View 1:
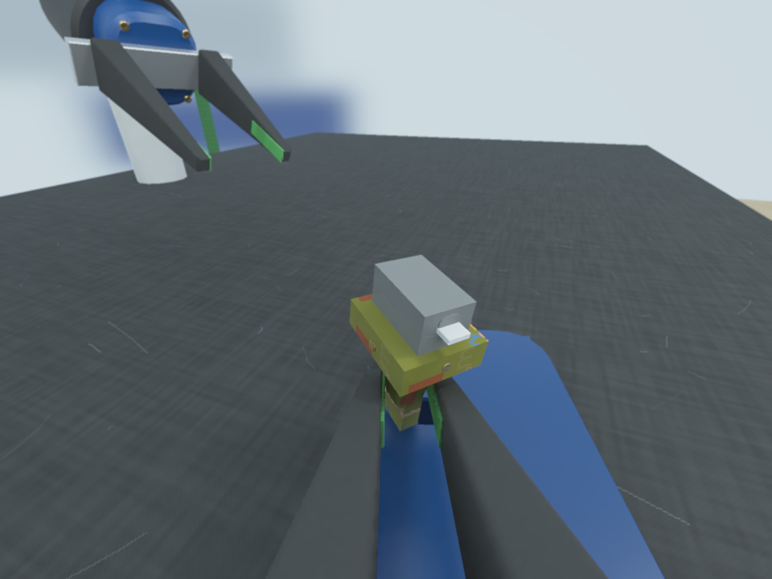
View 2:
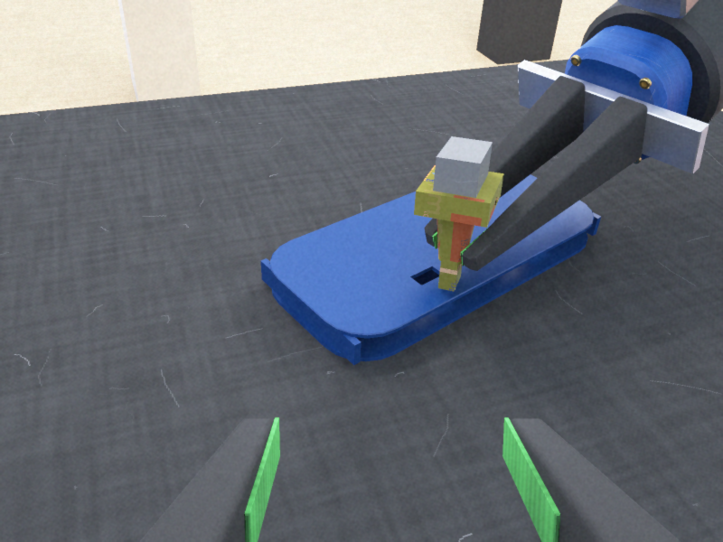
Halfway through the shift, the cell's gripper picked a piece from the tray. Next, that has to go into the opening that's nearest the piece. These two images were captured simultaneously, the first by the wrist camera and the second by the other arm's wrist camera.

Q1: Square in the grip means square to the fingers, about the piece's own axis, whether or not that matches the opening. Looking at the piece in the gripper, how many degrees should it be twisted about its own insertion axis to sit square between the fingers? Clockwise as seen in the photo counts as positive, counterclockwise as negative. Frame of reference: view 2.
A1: 29°

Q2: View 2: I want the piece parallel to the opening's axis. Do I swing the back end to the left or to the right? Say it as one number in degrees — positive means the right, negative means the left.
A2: 1

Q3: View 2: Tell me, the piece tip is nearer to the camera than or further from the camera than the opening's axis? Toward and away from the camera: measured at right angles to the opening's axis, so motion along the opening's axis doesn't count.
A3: nearer

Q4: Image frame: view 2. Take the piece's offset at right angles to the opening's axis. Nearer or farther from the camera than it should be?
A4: nearer

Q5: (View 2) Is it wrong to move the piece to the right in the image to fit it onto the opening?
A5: Yes

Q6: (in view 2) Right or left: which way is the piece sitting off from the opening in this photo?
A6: right

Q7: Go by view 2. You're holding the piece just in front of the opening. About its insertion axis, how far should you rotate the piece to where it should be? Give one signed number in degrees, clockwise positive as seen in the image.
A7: +32°

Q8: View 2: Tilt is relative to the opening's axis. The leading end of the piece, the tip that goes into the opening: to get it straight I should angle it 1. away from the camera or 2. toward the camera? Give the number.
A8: 1

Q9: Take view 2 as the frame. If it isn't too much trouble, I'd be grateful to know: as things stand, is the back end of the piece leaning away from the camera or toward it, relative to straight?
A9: Away
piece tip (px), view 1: x=399, y=414
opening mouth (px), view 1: x=427, y=410
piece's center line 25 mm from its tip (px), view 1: x=408, y=366
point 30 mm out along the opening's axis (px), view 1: x=431, y=346
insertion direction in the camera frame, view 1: [0.01, 0.87, 0.49]
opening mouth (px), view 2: x=427, y=275
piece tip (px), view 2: x=449, y=283
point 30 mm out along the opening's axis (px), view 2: x=434, y=215
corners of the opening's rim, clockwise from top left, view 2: x=410, y=276, x=432, y=266, x=443, y=274, x=421, y=285
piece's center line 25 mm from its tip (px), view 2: x=455, y=229
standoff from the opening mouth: 1.0 mm
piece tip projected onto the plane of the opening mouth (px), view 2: x=449, y=284
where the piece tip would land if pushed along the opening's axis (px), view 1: x=399, y=416

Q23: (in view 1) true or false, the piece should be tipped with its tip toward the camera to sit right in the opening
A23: true

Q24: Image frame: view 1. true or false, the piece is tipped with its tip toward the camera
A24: false
